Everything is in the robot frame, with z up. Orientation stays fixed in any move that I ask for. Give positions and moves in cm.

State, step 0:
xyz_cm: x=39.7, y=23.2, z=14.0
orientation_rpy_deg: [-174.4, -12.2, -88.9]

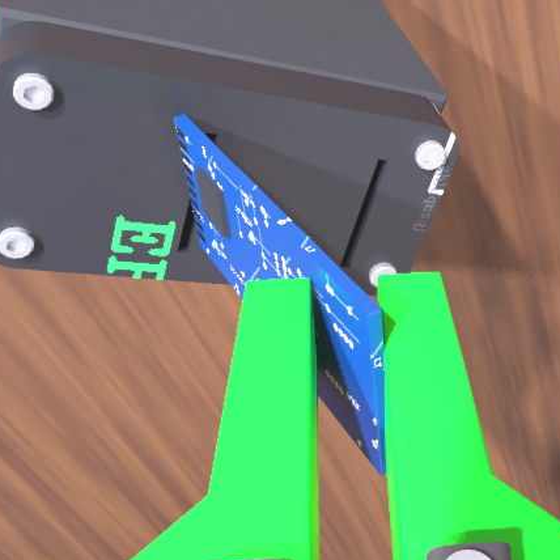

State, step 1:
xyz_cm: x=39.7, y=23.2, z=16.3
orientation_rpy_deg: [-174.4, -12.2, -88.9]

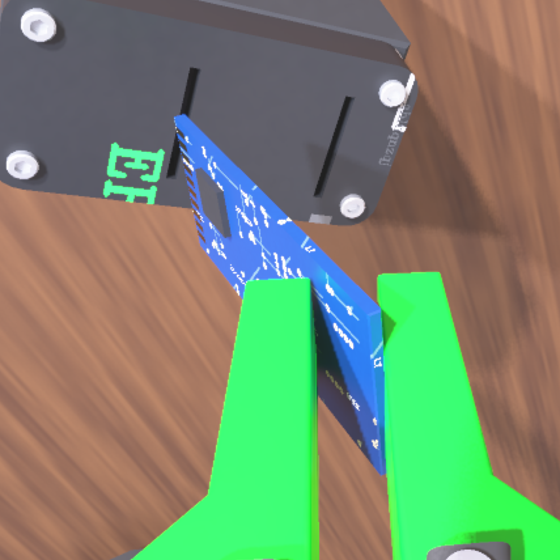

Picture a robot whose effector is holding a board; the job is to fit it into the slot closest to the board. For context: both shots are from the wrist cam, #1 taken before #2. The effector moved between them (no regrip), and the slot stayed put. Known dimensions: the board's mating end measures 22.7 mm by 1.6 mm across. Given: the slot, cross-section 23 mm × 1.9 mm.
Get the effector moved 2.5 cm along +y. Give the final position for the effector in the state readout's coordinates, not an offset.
x=39.7, y=25.7, z=16.3
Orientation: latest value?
[-174.4, -12.2, -88.9]
